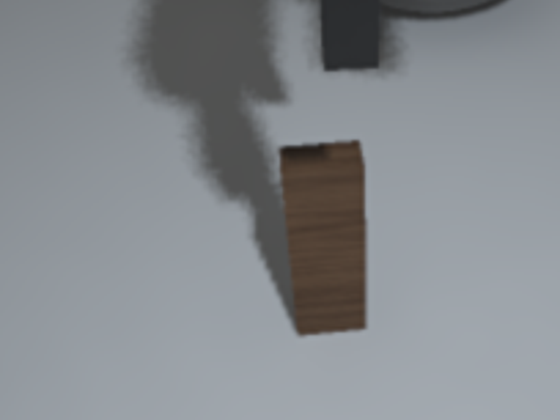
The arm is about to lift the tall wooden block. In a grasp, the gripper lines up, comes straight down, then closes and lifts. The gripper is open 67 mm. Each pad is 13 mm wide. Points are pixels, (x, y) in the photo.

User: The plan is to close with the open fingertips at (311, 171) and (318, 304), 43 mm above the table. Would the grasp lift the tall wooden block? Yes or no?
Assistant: Yes
